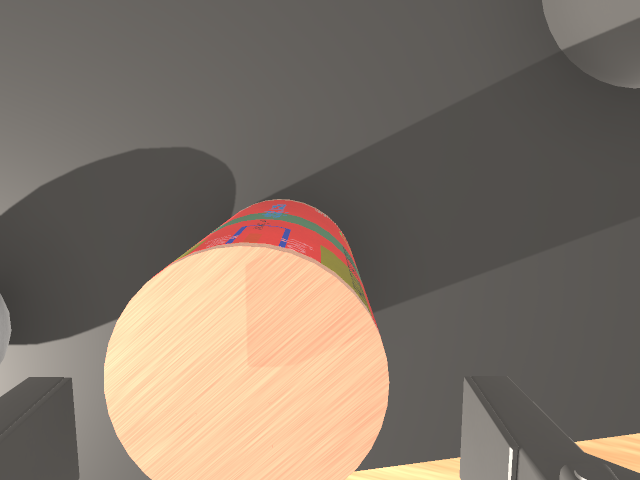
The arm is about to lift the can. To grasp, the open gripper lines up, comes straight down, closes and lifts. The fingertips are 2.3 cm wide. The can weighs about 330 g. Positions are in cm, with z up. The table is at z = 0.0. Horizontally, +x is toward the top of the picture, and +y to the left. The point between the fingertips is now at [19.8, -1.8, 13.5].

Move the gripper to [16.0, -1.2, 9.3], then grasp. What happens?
It slips out as the fingers close.

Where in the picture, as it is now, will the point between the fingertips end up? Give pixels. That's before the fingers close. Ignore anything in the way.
[262, 476]
